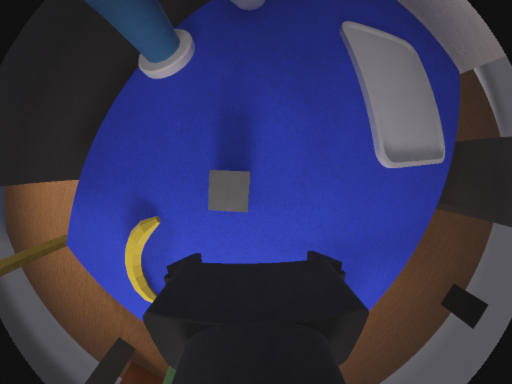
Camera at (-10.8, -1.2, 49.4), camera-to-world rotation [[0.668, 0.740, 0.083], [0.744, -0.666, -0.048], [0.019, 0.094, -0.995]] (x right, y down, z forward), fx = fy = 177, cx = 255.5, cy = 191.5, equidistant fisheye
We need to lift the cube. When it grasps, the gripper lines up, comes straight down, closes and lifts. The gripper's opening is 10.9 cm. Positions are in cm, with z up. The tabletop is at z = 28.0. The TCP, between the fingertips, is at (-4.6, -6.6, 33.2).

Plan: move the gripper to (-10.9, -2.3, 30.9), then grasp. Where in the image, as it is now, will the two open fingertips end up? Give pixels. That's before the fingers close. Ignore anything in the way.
(193, 183) and (295, 180)

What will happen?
It's held firmly, and lifts cleanly.
